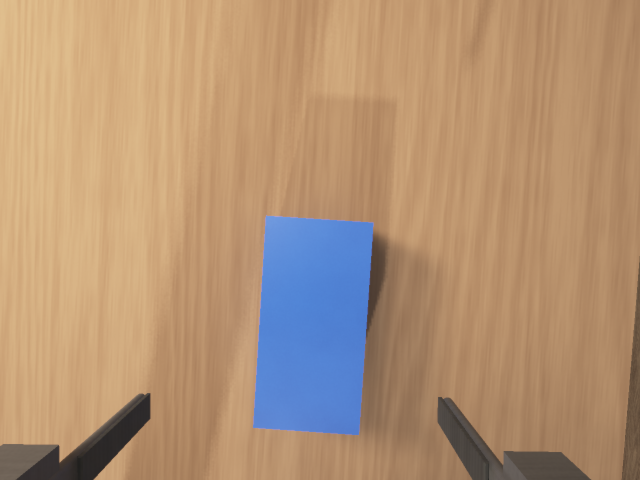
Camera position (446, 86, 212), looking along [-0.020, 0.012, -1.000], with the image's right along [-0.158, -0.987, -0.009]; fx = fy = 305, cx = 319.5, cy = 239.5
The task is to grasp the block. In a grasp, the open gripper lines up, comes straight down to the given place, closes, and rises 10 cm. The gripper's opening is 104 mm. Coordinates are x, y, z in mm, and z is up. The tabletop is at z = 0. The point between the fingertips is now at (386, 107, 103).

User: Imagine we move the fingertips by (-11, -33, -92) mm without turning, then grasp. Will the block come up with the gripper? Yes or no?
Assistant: No
